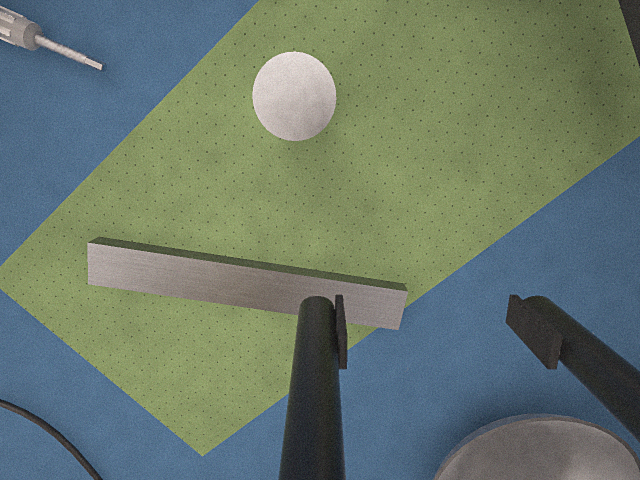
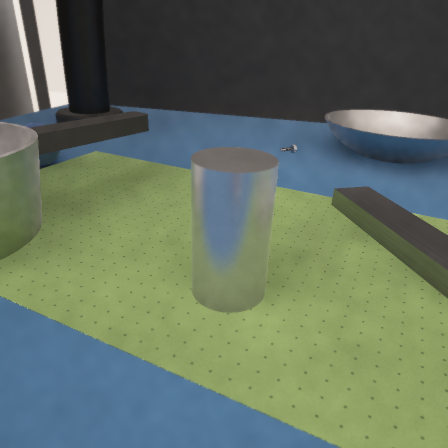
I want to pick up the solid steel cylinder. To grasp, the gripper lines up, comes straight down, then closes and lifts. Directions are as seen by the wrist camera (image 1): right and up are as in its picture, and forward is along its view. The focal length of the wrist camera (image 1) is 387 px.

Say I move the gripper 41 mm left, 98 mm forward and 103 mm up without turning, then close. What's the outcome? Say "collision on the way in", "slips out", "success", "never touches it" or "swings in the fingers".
success
